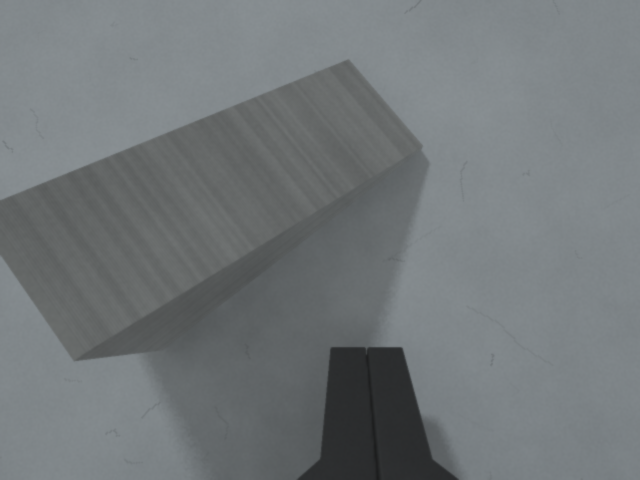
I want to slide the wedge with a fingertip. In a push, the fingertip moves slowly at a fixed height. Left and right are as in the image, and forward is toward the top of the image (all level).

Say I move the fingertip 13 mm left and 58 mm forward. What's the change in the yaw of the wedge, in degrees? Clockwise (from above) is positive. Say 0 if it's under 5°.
-21

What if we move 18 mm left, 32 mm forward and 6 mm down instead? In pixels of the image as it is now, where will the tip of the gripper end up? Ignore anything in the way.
(286, 235)

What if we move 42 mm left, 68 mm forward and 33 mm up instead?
(147, 8)

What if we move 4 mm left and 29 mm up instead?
(356, 384)
